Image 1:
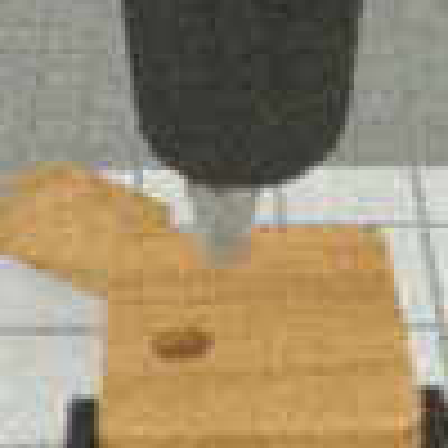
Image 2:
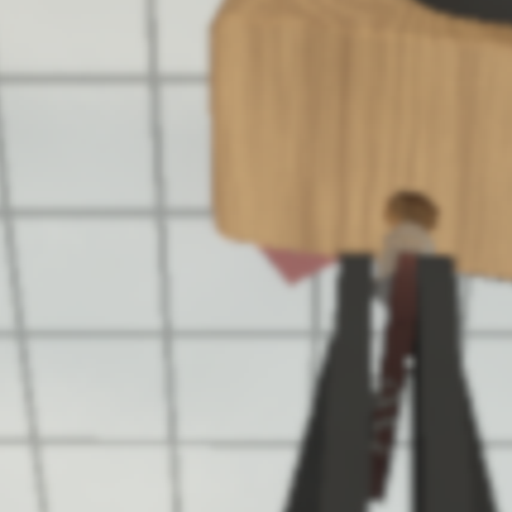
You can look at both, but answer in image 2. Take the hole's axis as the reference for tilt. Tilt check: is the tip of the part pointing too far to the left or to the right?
left
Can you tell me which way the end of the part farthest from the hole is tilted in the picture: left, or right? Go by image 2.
Right
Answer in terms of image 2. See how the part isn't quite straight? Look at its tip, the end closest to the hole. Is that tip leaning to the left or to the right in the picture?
Left
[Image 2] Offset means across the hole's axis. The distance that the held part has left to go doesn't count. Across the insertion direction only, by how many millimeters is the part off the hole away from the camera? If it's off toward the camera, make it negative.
-3.9 mm
